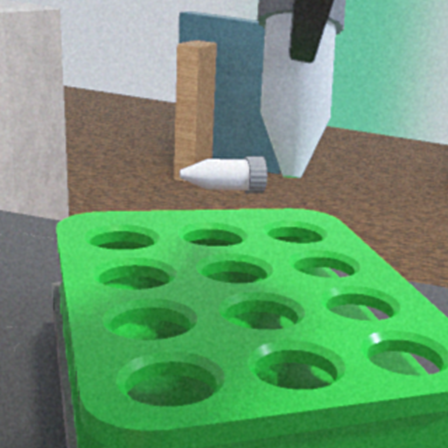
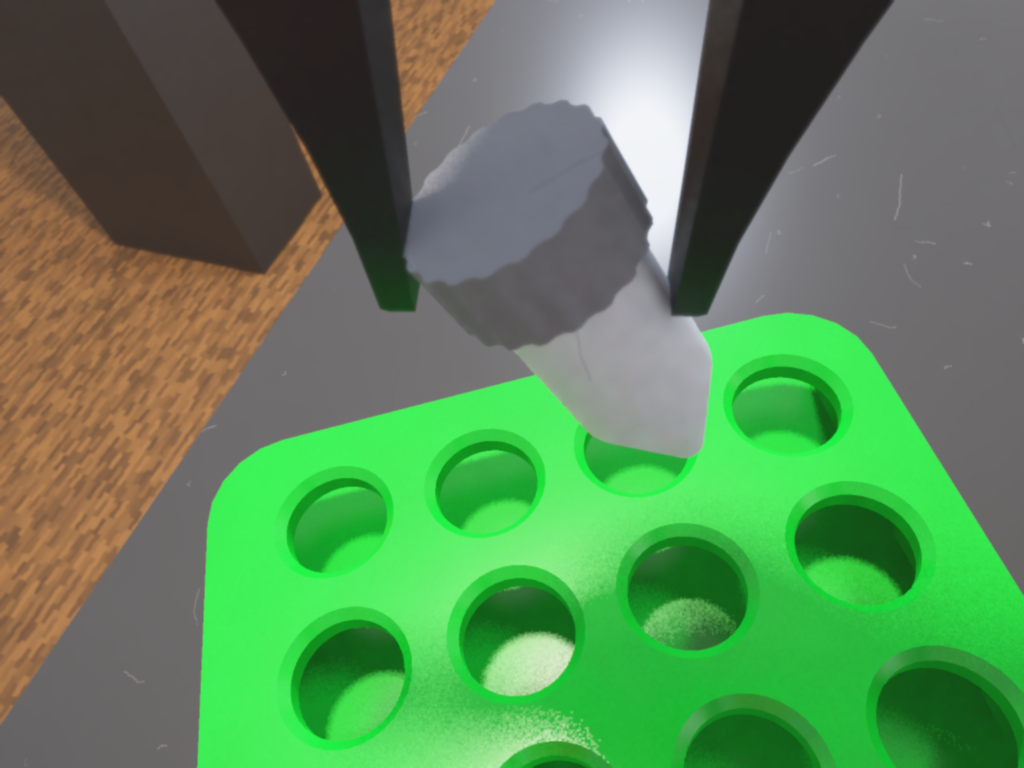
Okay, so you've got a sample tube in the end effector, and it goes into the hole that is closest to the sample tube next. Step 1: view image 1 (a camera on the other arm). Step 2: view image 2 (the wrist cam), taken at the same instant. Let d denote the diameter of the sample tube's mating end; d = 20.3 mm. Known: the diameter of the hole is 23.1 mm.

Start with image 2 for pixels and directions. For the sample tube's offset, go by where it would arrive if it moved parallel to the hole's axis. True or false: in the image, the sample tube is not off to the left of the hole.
False

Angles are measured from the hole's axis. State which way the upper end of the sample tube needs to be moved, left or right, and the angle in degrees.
Right, 22 degrees

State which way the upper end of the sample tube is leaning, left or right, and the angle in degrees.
Left, 22 degrees

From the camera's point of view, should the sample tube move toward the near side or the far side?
Toward the near side.

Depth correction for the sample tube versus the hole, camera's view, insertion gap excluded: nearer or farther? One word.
nearer

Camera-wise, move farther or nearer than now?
Nearer
